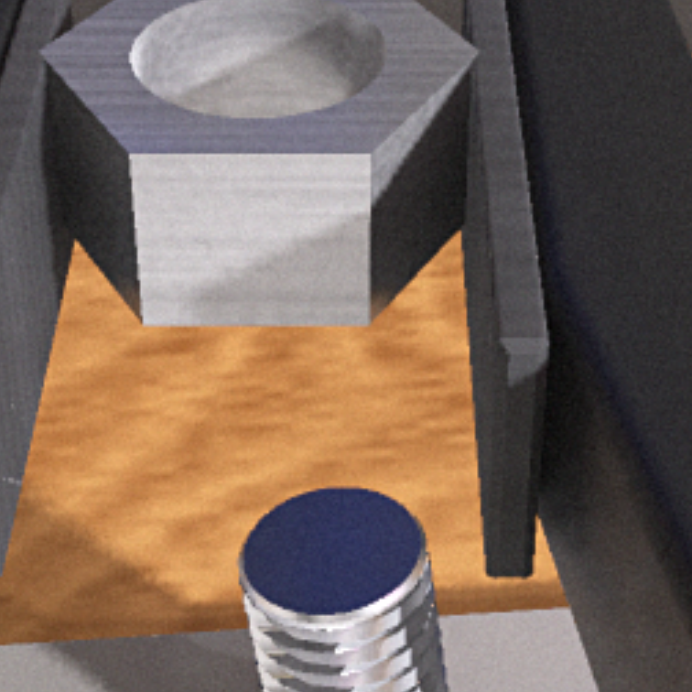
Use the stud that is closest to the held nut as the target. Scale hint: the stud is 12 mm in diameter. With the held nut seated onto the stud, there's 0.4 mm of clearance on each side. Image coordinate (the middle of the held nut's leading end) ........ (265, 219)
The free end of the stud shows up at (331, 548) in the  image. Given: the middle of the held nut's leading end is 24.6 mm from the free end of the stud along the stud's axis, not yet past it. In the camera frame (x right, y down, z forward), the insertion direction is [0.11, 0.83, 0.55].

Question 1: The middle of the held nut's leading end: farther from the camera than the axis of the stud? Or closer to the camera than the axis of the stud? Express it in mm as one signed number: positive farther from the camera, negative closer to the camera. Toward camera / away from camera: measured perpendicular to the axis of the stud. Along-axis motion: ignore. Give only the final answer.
-0.4

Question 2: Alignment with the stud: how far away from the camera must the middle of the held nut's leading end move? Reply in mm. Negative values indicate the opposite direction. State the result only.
0.4

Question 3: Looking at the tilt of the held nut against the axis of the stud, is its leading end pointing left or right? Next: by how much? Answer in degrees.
Left, 6°
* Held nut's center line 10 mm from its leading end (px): (259, 55)
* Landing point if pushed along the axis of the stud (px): (321, 554)
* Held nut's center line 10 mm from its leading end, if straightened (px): (237, 56)
